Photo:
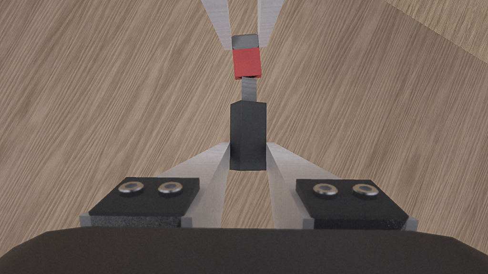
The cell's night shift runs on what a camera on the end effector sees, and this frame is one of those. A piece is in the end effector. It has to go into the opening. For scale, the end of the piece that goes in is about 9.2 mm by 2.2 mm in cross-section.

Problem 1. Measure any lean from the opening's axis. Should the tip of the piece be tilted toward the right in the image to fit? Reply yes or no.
no
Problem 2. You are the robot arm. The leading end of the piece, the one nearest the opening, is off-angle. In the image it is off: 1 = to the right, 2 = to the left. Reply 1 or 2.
1
